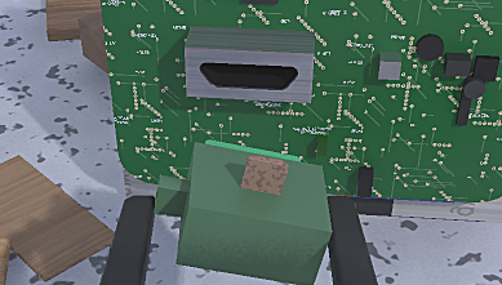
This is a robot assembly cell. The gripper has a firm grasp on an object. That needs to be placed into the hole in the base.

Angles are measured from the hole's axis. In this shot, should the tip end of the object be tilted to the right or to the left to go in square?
It should be tilted to the right.
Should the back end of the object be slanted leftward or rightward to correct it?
It should be slanted leftward.
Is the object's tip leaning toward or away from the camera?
It's leaning away from the camera.
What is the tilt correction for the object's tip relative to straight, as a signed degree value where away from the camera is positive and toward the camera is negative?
-6°
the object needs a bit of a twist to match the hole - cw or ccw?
ccw
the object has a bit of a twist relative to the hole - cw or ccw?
cw
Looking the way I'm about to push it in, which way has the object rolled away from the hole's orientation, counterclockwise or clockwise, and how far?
Clockwise, 12°.
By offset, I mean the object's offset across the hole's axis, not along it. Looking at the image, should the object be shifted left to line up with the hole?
Yes
